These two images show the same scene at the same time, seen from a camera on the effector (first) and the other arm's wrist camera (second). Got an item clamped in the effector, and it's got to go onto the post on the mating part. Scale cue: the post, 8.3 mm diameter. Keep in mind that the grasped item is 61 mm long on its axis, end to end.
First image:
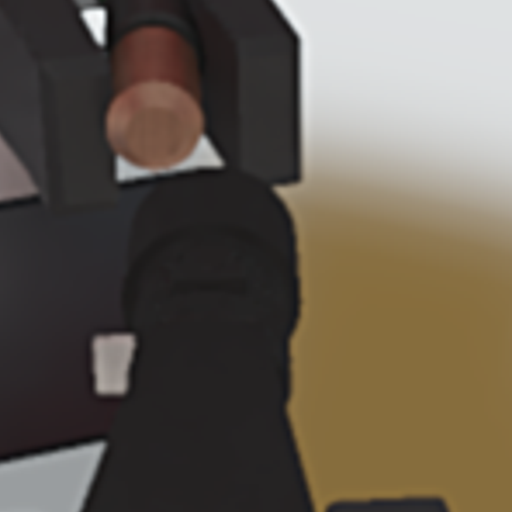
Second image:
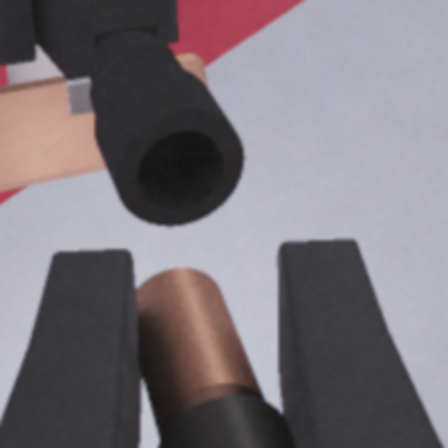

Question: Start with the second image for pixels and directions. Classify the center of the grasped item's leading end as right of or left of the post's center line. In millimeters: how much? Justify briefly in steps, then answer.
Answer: Leading end at (181, 170), post at (171, 296)
Gap along the axis ≈ 15.0 mm
Pushed straight on, it lands at (219, 260)
Its miss has a component of 58.1 px right
Scale that way ≈ 11.87 px/mm
Offset = 58.1 / 11.87 = 4.9 mm
Answer: Right, 4.9 mm
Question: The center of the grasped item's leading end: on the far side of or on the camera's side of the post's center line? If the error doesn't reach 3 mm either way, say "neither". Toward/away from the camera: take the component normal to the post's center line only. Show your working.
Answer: The second image: leading end at (181, 170), post at (171, 296)
The first image: leading end at (213, 240), post at (154, 134)
Let g be the gap along the axis, d the offset away from the second image's camera, and s the offset to the right in the second image
s ≈ 4.9 mm
In the second image it looks 10.9 mm out along the axis: 0.63 g - 0.78 d + 0.03 s = 10.9
In the first image it looks 8.4 mm out along the axis: 0.39 g - 0.9 d + 0.21 s = 8.4
Solving: g = 14.9 mm, d = -1.7 mm
Answer: neither
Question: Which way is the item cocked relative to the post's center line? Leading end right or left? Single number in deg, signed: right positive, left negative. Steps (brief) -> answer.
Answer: Leading end at (181, 170)
30 mm back along its center line: (115, 47)
If it were straight, that would be at (128, 44)
The difference has a component of 12.8 px left
At about 8.34 px/mm, that's 12.8 / 8.34 = 1.5 mm
Its rear end leans asin(1.5 / 30) = 3° that way, so its leading end points right
Answer: 3
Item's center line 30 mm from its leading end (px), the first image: (207, 454)
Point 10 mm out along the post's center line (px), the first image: (155, 182)
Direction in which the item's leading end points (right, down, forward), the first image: [-0.02, -0.44, 0.90]
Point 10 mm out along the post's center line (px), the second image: (148, 231)
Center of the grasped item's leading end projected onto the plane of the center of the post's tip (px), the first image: (206, 163)
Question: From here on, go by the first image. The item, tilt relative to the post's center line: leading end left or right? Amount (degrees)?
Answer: Right, 3 degrees
